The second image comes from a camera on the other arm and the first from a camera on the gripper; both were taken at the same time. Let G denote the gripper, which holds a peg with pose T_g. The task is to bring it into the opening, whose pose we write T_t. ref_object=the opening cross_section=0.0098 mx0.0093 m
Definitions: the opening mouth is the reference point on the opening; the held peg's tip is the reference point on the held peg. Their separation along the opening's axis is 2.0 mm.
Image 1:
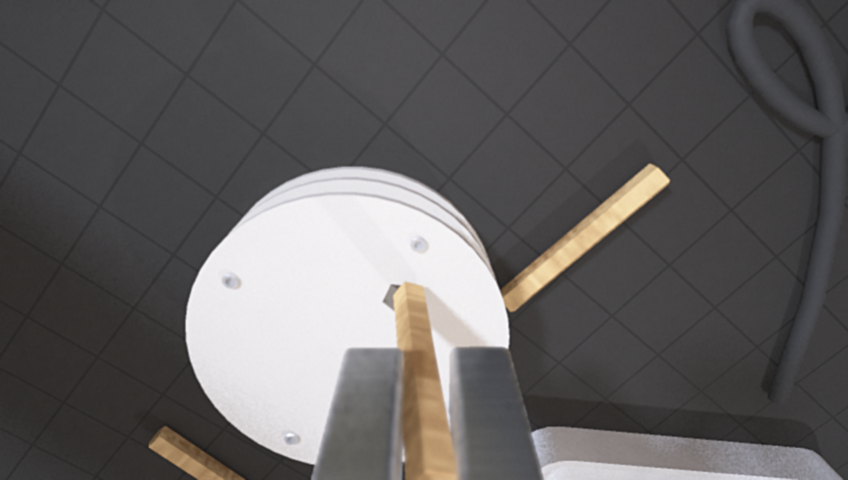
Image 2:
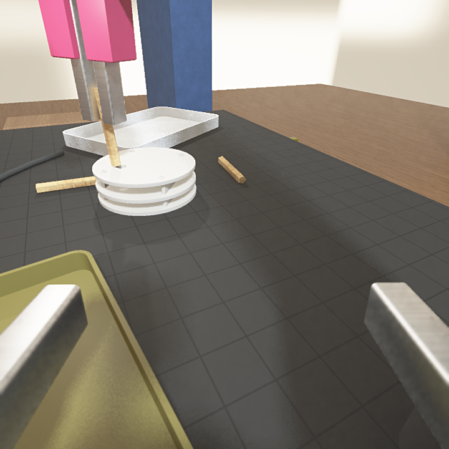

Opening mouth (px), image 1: [400, 298]
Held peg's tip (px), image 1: [409, 294]
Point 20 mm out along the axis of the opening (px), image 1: [399, 340]
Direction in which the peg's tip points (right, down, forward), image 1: [-0.09, -0.39, 0.92]
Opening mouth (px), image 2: [121, 166]
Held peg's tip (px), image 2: [116, 164]
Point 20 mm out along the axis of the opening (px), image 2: [117, 144]
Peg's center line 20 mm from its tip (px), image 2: [111, 141]
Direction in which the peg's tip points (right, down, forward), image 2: [0.03, 0.87, 0.49]
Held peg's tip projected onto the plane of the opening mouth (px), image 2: [116, 167]
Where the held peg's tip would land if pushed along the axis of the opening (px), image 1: [409, 290]

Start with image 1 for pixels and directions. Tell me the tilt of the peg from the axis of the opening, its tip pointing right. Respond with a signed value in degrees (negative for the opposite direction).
-3

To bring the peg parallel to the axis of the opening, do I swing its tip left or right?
Right

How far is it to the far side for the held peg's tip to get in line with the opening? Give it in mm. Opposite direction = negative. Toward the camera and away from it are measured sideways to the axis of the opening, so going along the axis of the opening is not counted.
2

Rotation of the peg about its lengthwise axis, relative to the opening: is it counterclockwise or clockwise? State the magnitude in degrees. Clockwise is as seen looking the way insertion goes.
11° clockwise

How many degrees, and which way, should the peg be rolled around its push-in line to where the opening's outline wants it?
11° counterclockwise.

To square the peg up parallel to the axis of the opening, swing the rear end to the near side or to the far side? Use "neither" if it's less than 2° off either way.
neither
